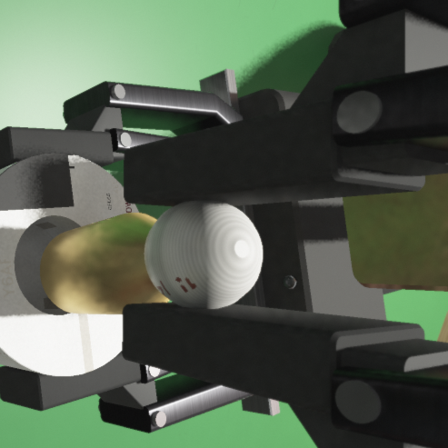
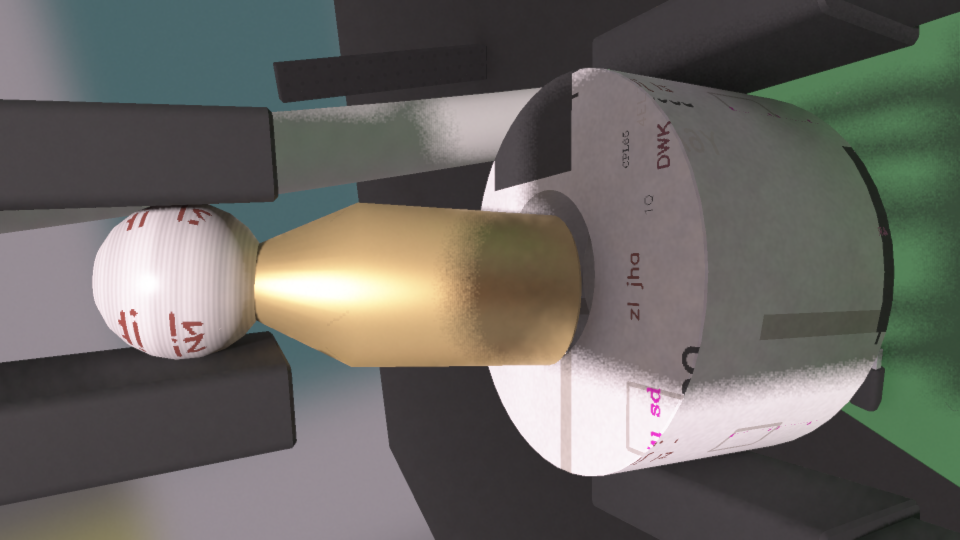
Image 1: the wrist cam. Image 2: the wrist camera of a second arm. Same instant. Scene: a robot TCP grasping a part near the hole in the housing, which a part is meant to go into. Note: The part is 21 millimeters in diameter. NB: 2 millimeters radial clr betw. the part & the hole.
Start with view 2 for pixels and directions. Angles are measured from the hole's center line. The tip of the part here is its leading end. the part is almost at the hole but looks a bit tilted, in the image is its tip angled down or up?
its tip is angled down.
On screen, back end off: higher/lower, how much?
Higher, 2°
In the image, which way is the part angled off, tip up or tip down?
Tip down
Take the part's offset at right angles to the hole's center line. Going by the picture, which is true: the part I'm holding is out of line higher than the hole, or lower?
lower
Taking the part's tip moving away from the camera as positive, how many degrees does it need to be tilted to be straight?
9°
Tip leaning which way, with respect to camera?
Toward the camera.
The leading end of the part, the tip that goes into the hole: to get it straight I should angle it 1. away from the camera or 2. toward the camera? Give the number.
1
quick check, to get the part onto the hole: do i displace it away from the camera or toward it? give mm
away from the camera, 4.4 mm
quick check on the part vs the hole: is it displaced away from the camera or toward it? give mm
toward the camera, 4.4 mm
